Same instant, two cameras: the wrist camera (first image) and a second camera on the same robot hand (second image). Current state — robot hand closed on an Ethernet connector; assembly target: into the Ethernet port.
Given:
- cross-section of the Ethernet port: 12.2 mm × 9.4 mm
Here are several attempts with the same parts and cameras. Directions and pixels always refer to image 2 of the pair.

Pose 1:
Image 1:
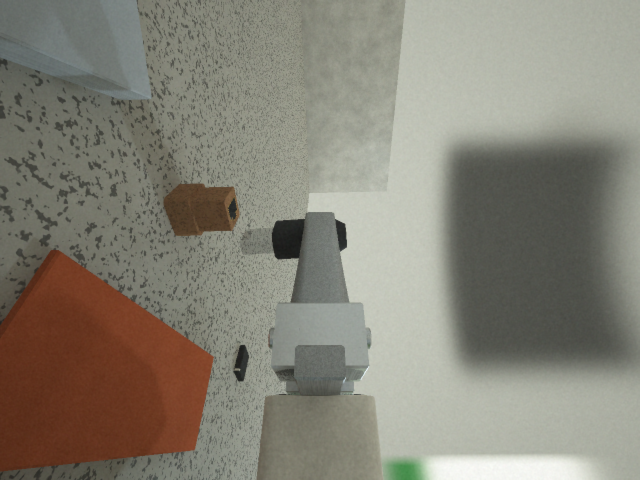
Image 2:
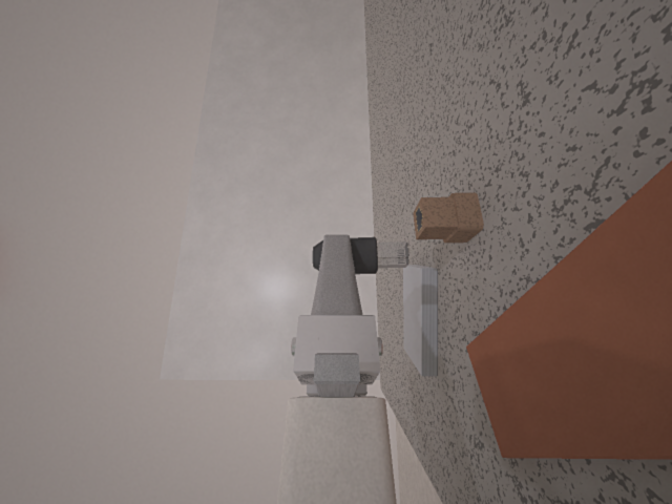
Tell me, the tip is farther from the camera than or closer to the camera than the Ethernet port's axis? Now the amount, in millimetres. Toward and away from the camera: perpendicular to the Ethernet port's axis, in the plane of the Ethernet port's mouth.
closer, 14.2 mm

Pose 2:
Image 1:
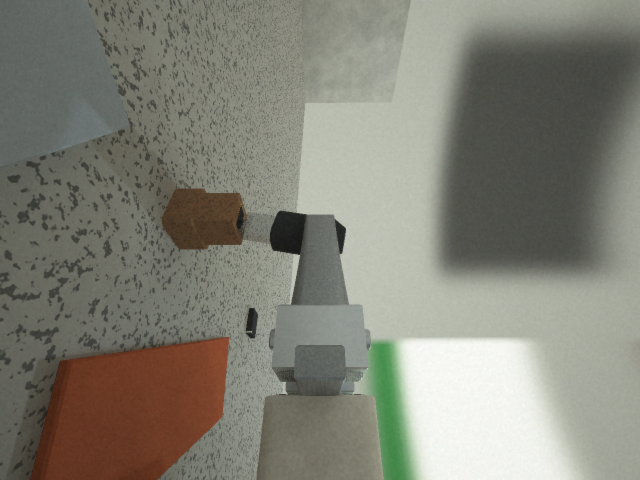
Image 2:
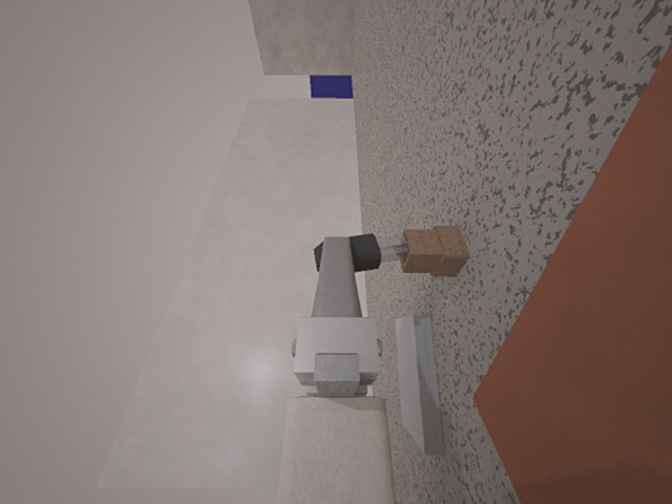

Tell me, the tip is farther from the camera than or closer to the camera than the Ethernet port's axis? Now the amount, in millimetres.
closer, 3.4 mm

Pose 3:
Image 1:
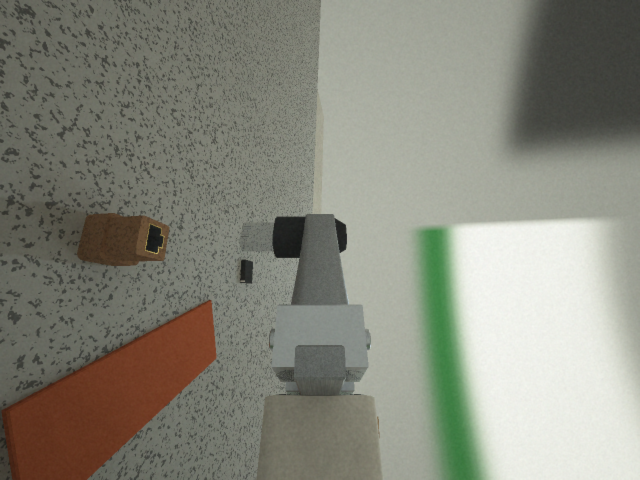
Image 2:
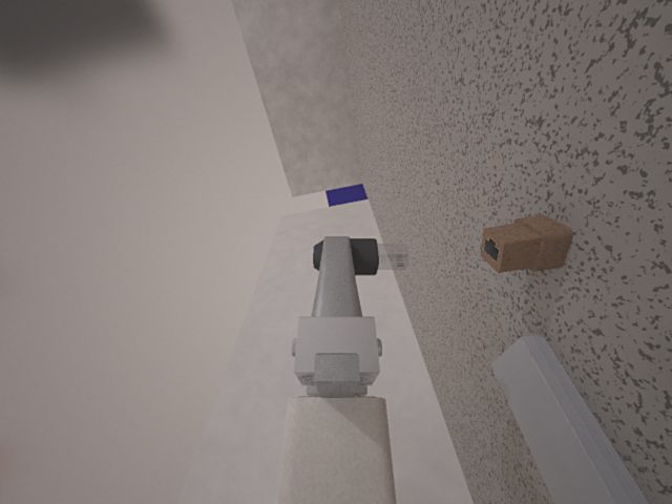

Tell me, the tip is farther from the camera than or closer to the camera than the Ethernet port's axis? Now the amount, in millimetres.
closer, 2.0 mm

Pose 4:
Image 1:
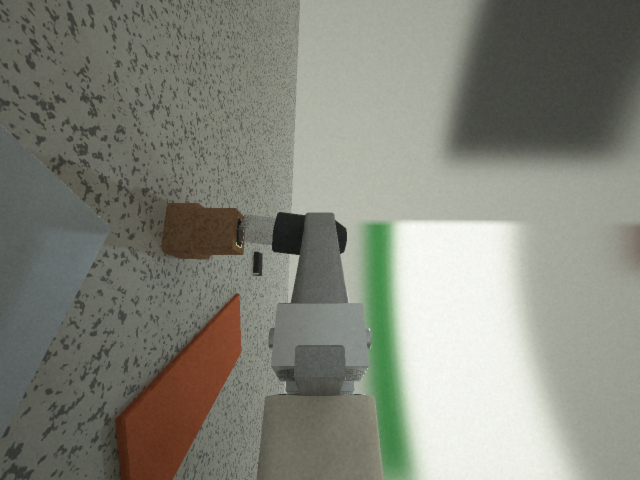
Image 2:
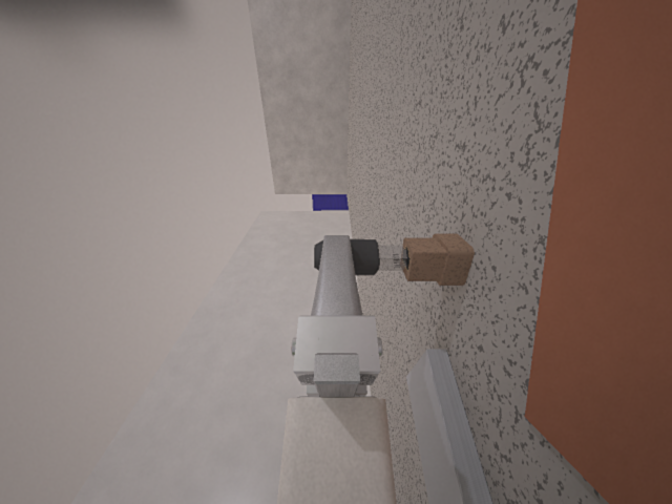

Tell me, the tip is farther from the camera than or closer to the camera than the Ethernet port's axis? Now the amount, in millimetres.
farther, 2.3 mm

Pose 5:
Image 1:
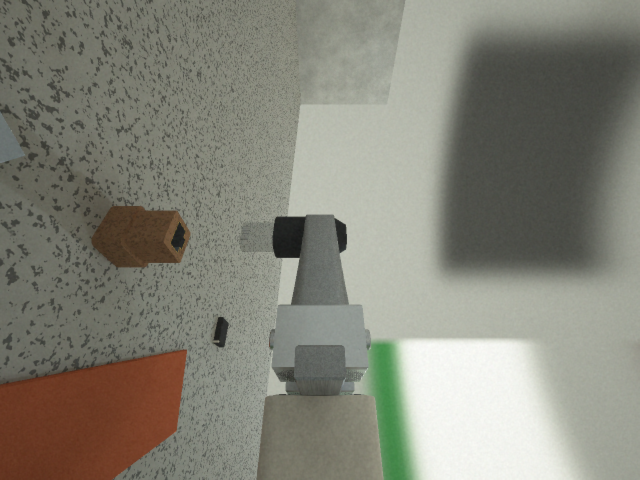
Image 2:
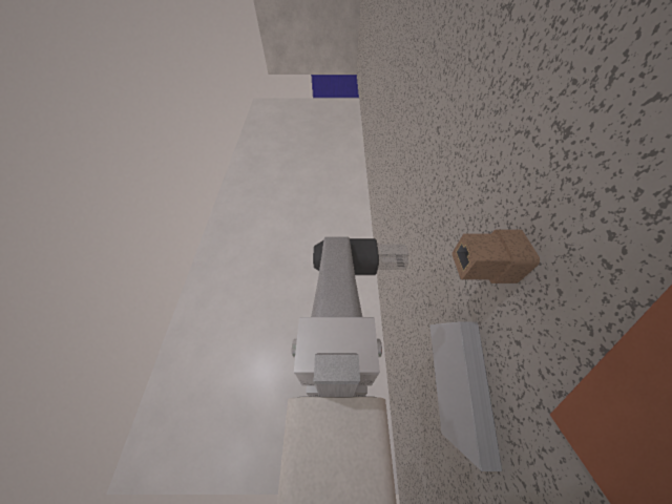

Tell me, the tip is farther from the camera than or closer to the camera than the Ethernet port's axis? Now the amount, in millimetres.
0.0 mm

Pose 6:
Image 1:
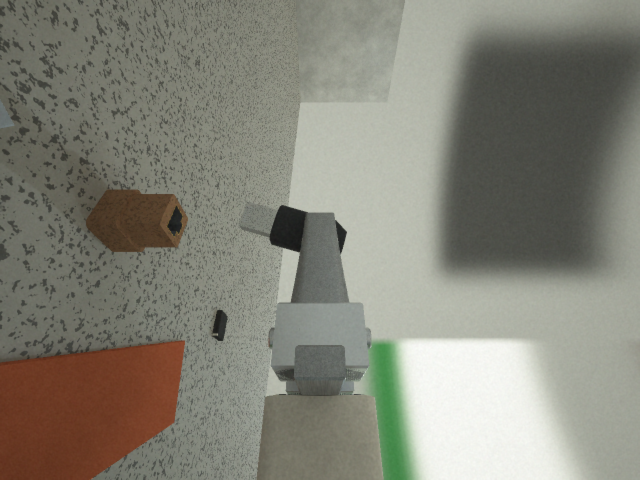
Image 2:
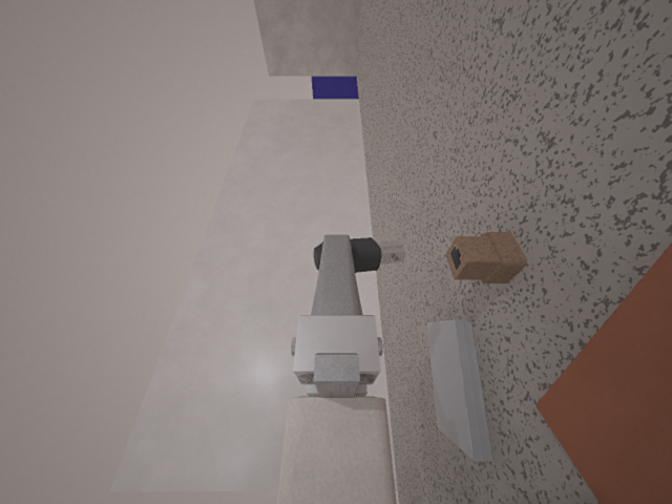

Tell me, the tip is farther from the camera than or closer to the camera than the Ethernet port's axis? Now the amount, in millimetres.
farther, 1.8 mm
